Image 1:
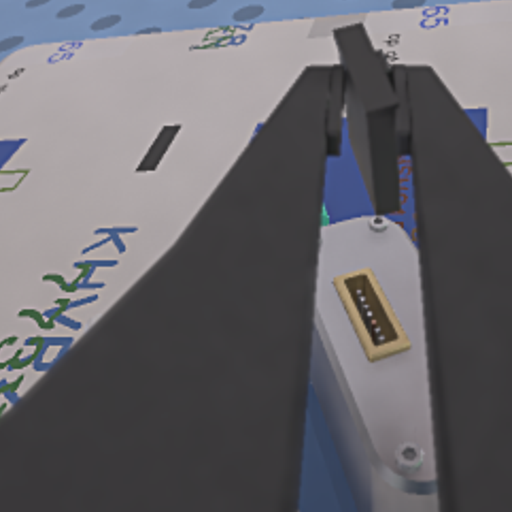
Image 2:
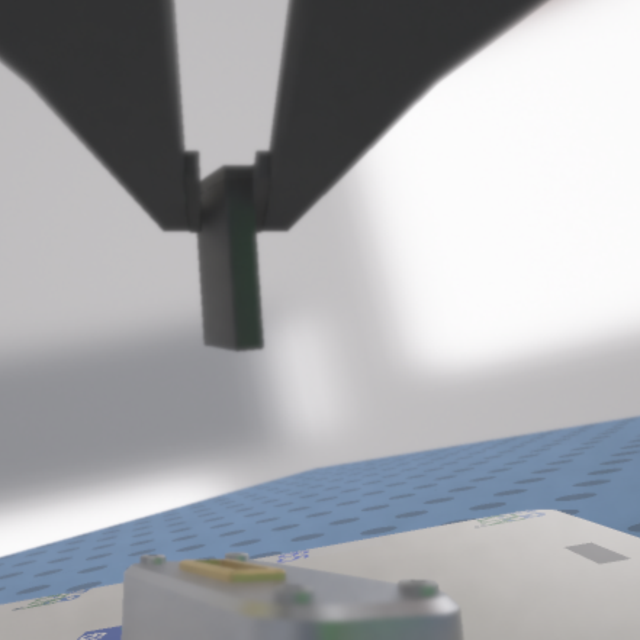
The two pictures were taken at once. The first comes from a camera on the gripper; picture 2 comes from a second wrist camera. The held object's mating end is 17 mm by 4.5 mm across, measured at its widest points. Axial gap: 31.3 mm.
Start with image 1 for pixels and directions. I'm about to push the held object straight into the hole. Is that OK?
No. Swing the held object's back end 4° right and 17° to the far side, pivoting on its tip. Turn it 5° counterclockwise, as seen from its back end. Shift the held object 1 mm left and 2 mm to the far side. Then push it straight in.
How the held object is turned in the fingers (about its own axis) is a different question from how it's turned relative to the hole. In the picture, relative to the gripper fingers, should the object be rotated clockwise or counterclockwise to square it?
It should be rotated clockwise.
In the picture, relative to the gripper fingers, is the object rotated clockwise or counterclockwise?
It's rotated counterclockwise.
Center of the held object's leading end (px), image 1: (374, 174)
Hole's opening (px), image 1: (369, 307)
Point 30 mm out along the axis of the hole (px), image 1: (370, 174)
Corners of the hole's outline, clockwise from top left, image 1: (342, 279), (365, 272), (399, 339), (374, 347)
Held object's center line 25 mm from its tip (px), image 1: (364, 72)
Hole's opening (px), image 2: (228, 564)
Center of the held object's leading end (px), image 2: (232, 347)
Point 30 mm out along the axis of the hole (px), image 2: (227, 357)
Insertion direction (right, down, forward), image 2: [0.00, 0.95, -0.33]
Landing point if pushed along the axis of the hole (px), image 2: (233, 565)
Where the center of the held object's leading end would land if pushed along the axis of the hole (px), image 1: (373, 314)
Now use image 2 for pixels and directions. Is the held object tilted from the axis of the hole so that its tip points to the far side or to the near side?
Far side
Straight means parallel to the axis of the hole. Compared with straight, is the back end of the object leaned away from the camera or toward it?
Toward the camera
